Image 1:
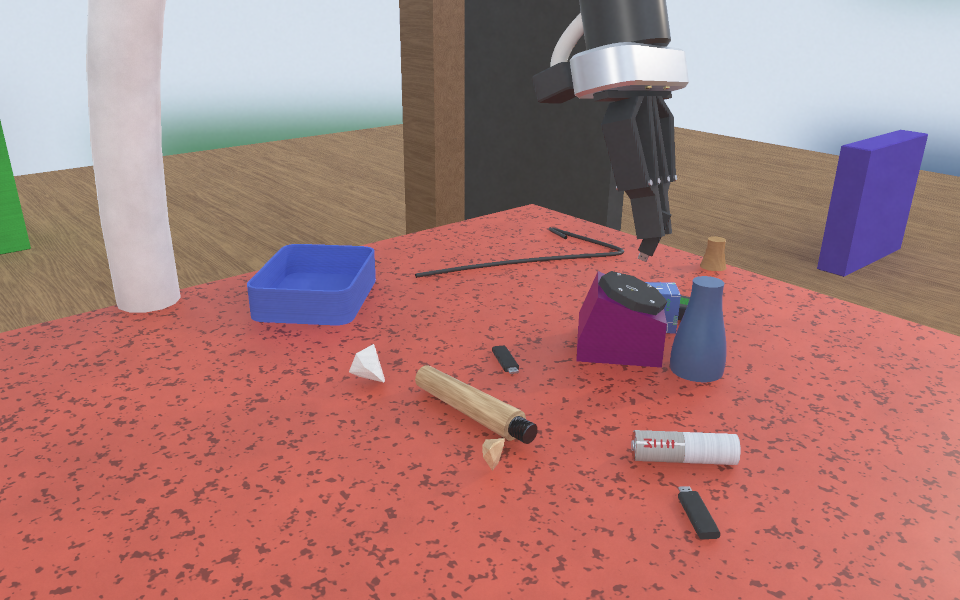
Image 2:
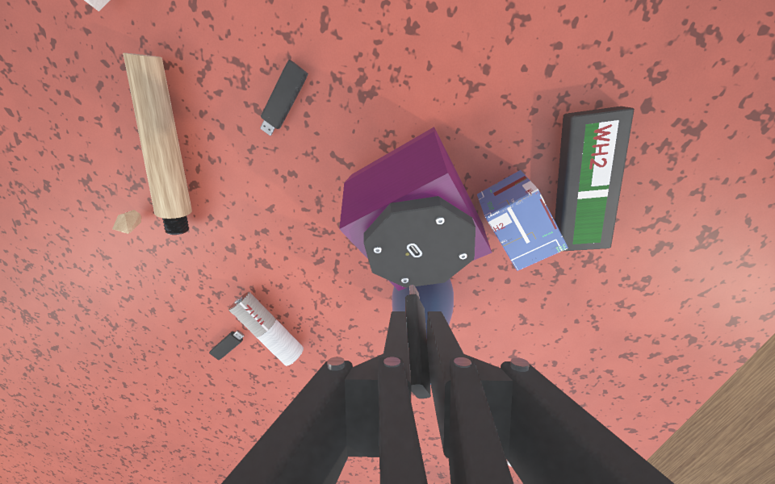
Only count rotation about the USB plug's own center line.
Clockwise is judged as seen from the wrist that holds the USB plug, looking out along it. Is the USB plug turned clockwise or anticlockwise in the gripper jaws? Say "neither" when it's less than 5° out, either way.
Anticlockwise
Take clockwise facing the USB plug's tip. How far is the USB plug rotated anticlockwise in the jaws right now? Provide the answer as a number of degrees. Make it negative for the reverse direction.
-21
